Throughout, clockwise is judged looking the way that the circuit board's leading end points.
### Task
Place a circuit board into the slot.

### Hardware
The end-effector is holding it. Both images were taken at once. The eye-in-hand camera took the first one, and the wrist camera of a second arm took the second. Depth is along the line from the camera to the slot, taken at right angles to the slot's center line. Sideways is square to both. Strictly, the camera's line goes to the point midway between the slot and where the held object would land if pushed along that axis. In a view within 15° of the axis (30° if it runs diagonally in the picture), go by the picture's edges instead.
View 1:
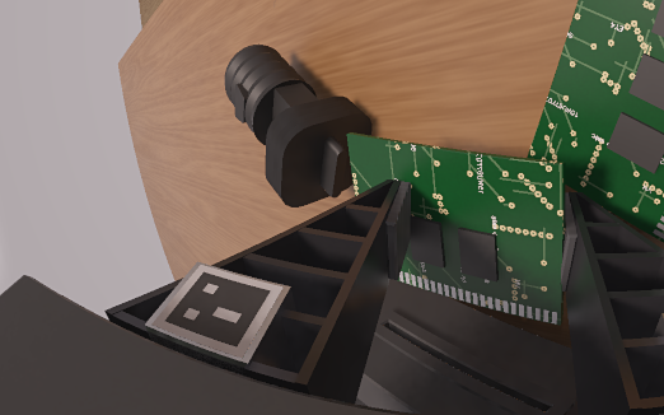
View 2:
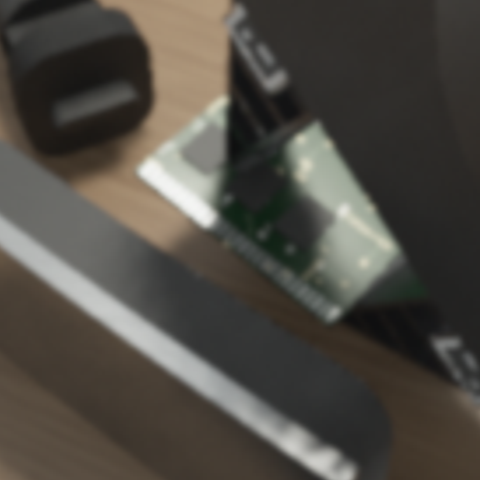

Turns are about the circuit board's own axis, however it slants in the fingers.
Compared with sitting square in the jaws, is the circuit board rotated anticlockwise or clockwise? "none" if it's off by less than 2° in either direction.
clockwise
